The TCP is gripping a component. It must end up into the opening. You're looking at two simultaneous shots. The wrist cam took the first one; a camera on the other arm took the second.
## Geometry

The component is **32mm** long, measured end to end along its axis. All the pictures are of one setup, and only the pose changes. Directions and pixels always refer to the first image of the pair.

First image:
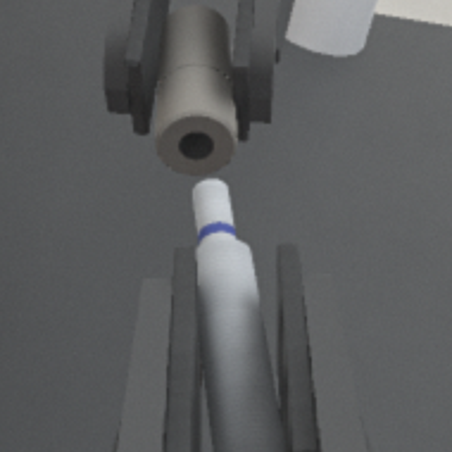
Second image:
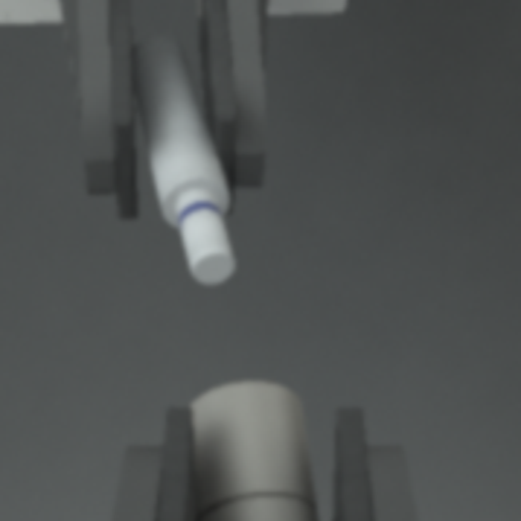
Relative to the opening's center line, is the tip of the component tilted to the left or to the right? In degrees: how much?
left, 6°

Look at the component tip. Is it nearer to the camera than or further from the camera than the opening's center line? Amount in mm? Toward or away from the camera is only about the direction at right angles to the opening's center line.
nearer, 3 mm

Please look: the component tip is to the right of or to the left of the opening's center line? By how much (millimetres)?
right, 1 mm

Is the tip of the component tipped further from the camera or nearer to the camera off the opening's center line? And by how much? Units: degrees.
nearer, 11°
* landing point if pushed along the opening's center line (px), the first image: [208, 122]

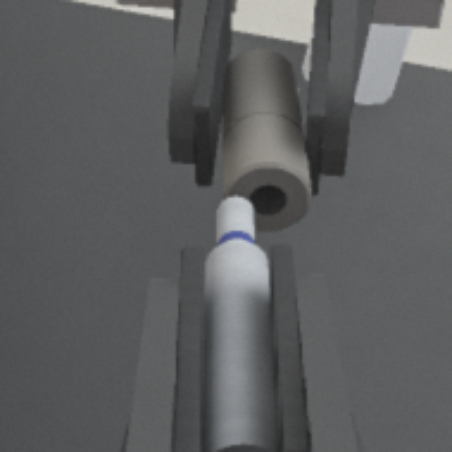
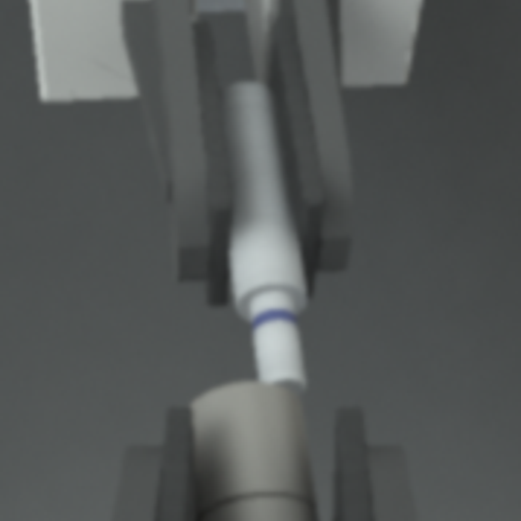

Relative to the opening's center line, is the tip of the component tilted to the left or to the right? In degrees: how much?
0°

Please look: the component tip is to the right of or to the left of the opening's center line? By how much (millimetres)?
left, 3 mm

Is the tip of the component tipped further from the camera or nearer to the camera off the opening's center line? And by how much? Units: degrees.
0°
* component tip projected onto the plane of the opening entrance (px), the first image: [235, 201]

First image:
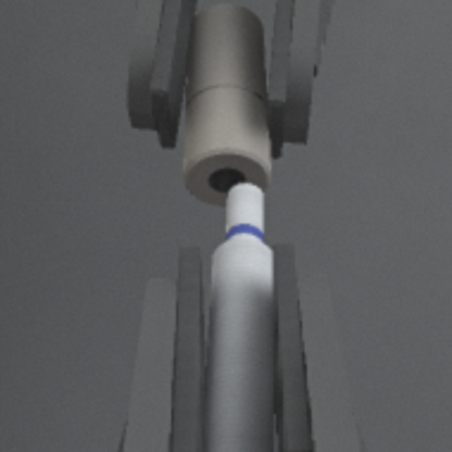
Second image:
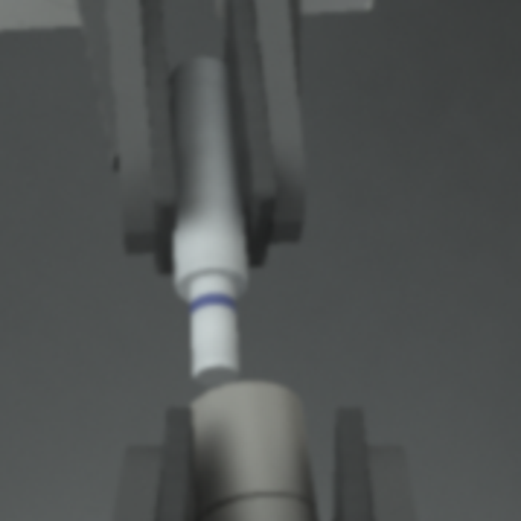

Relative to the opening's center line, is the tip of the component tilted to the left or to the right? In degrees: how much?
right, 2°

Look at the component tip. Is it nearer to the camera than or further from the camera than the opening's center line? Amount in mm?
nearer, 1 mm

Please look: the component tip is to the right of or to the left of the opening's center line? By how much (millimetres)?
right, 2 mm

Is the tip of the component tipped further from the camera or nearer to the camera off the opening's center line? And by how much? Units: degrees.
further, 3°
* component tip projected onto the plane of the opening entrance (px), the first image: [245, 175]

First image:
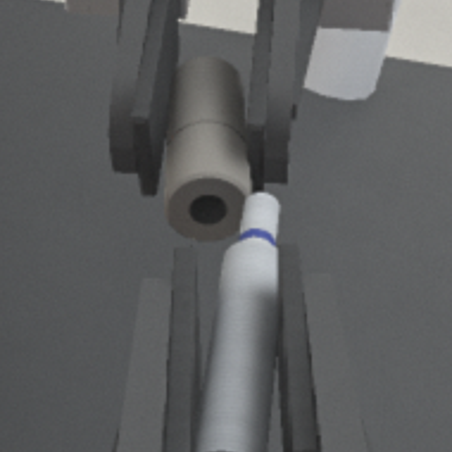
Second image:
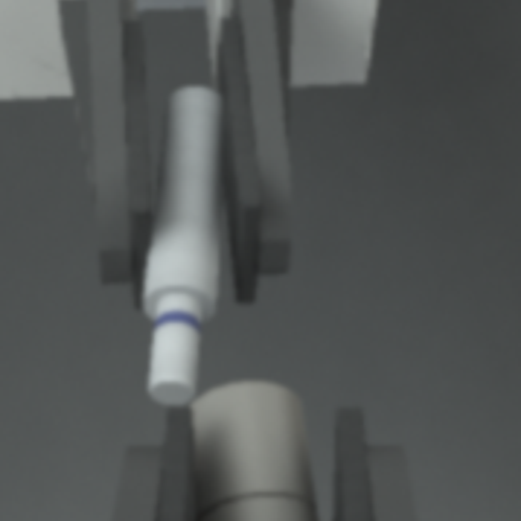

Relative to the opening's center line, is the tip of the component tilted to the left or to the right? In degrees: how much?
right, 8°

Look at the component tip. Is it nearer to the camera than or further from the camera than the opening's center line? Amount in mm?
nearer, 1 mm

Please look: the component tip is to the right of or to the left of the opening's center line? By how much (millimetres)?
right, 6 mm

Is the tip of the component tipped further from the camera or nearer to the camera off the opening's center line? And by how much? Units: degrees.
nearer, 2°
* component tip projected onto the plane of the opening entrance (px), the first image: [261, 198]

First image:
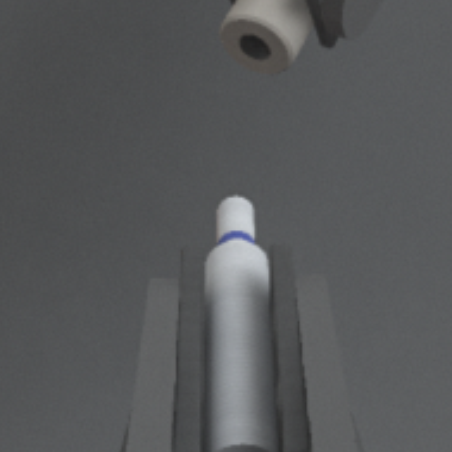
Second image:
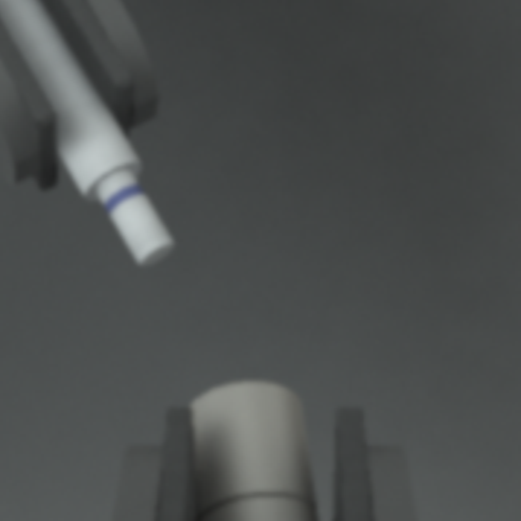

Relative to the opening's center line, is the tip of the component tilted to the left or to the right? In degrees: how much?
left, 18°

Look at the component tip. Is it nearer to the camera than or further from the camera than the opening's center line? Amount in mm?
further, 2 mm

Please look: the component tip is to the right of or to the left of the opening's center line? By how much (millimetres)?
right, 7 mm

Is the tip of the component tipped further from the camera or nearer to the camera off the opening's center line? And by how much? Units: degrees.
further, 25°
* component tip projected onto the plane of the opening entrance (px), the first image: [302, 85]
